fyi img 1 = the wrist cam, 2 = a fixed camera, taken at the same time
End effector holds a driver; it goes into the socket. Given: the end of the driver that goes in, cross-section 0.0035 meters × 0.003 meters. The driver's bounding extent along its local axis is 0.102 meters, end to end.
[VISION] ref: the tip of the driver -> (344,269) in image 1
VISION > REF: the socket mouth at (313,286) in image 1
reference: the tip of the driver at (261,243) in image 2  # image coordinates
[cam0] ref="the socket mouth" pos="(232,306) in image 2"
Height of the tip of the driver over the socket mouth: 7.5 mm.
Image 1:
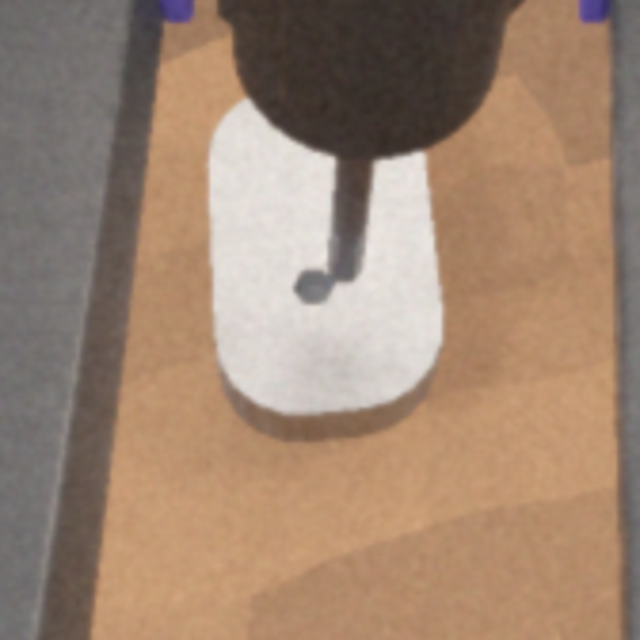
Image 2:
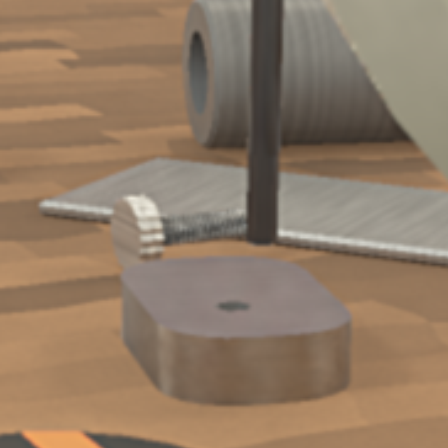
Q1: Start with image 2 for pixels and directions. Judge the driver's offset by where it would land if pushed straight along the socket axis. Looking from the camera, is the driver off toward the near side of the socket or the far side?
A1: Near side
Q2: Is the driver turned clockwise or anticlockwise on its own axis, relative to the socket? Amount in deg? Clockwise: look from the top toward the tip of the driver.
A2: clockwise, 8 degrees
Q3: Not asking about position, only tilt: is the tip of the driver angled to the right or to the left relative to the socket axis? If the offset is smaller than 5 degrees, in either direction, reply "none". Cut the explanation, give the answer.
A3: none
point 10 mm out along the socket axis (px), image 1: (314,241)
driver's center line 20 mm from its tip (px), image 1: (354,169)
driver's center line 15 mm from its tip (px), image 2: (264,107)
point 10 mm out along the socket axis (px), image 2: (232,218)
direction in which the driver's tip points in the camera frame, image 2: [-0.06, 0.95, 0.32]
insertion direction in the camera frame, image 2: [-0.04, 0.95, 0.32]
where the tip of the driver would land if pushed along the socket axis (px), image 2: (261,309)
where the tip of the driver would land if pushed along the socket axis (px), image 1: (343,302)
